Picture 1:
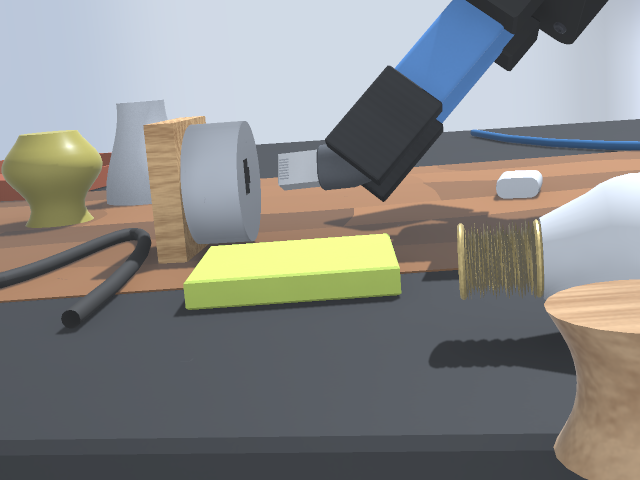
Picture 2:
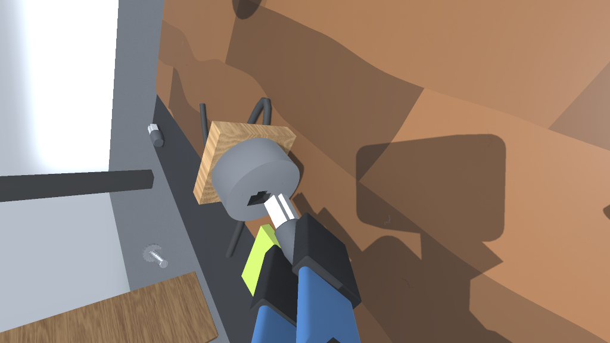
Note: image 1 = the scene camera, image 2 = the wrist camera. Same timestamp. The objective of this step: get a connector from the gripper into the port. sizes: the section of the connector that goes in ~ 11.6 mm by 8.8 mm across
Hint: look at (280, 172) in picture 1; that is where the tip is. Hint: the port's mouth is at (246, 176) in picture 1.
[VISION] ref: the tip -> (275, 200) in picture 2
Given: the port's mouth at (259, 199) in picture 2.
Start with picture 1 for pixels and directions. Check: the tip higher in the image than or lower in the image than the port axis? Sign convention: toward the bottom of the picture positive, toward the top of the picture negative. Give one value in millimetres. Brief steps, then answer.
Tip at (280, 172), port at (246, 176)
Gap along the axis ≈ 10.6 mm
Pushed straight in, it lands at (251, 174)
Its miss has a component of 1.9 px toward the top of the picture
Scale that way ≈ 2.84 px/mm
Offset = 1.9 / 2.84 = 0.7 mm
So: -0.7

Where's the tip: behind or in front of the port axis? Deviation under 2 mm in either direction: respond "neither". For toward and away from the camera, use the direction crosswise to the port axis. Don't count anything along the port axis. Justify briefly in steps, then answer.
Picture 1: tip at (280, 172), port at (246, 176)
Picture 2: tip at (275, 200), port at (259, 199)
Let g be the gap along the axis, d the offset away from picture 1's camera, and s the offset downward in picture 1
s ≈ -0.7 mm
In picture 1 it looks 12.2 mm out along the axis: 0.98 g + 0.19 d = 12.2
In picture 2 it looks 6.2 mm across the axis (right is positive): 0.73 d + 0.69 s = 6.2
Solving: g = 10.7 mm, d = 9.2 mm
So: behind

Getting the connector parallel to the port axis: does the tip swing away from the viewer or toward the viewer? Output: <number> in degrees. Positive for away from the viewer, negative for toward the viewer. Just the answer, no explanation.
-8

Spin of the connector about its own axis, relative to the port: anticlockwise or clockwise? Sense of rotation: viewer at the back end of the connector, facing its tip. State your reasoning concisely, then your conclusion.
Across its tip, its midline runs from (280, 157) to (280, 188)
Matched to the port, that would run from (278, 156) to (282, 188)
So it's rolled about 24° clockwise
So: clockwise

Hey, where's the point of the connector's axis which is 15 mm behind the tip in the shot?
(321, 167)

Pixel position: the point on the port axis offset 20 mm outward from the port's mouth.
(303, 172)

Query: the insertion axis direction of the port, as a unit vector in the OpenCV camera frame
[-0.99, 0.06, 0.12]

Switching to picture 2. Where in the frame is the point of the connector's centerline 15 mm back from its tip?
(289, 226)

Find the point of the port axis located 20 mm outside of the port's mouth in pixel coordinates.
(278, 228)

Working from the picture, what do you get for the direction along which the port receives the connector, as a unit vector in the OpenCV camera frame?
[-0.56, -0.63, 0.53]

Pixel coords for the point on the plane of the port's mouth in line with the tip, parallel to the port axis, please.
(265, 186)
